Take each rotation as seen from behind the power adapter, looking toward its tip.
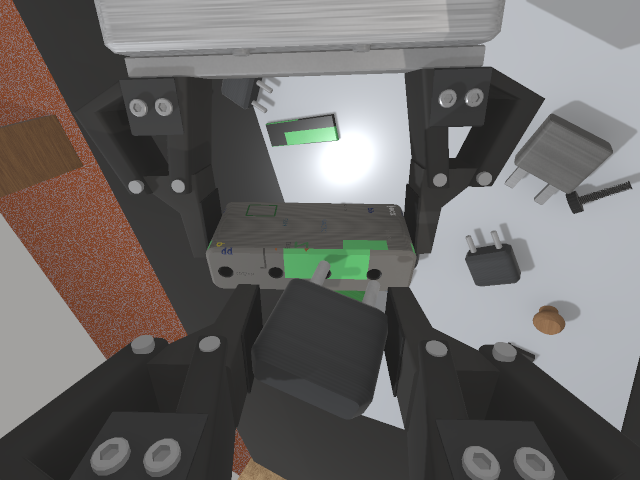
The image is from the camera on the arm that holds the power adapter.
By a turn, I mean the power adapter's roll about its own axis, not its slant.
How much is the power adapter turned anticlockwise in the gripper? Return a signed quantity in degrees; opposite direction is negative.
-11

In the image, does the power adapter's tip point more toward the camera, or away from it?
Away
